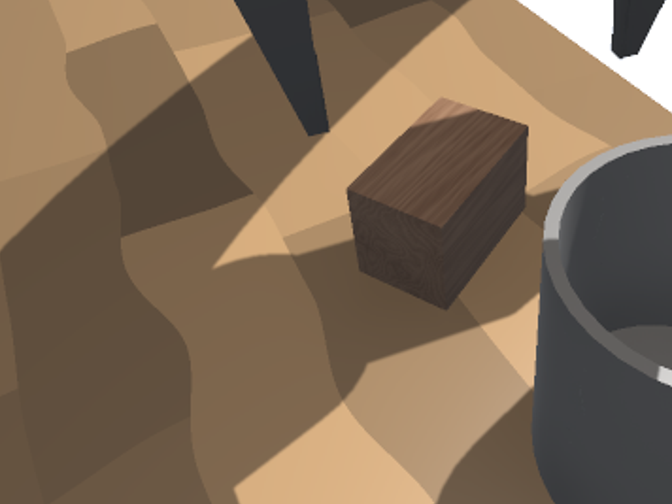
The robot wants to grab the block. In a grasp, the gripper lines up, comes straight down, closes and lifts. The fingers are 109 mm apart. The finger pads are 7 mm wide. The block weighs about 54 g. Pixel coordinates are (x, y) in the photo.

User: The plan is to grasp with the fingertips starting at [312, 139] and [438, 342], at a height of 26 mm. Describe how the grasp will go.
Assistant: It slips out as the fingers close.
